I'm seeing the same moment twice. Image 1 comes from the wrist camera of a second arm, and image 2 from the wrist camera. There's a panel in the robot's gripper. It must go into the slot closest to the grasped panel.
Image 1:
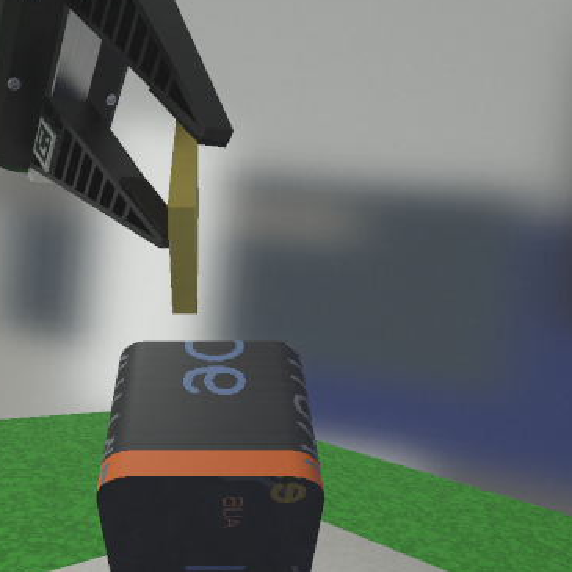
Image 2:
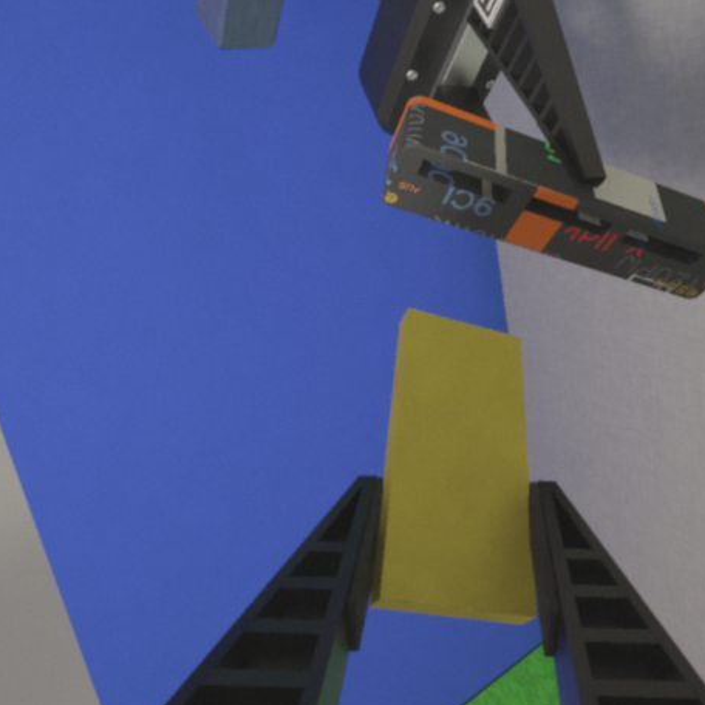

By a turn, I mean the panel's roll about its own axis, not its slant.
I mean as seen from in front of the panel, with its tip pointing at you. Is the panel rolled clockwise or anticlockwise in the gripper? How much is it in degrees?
anticlockwise, 21°
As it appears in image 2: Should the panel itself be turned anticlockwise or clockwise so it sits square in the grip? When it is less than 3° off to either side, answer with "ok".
anticlockwise
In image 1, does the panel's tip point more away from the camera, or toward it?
toward
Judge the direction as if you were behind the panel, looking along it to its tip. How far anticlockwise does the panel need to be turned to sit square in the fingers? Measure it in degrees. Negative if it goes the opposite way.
21
